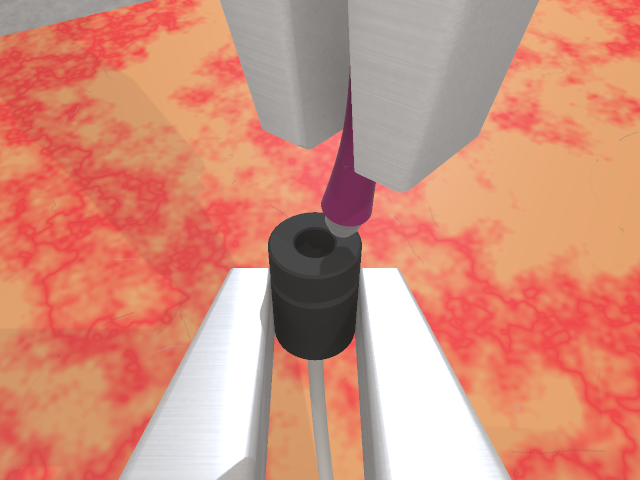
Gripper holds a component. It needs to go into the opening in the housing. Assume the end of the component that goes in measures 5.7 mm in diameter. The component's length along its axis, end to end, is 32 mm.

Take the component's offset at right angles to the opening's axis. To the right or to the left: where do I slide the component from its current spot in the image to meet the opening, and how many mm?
To the left, 4 mm
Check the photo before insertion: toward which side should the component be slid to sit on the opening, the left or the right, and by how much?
The left, 4 mm
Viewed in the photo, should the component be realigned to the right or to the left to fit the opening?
Left
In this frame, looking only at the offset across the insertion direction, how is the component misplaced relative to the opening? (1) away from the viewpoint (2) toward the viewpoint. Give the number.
1
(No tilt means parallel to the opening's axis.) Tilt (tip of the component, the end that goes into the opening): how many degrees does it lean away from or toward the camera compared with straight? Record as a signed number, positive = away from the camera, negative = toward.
7°
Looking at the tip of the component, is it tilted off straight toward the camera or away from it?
Away
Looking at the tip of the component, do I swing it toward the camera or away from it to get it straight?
Toward
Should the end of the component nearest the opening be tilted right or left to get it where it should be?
right
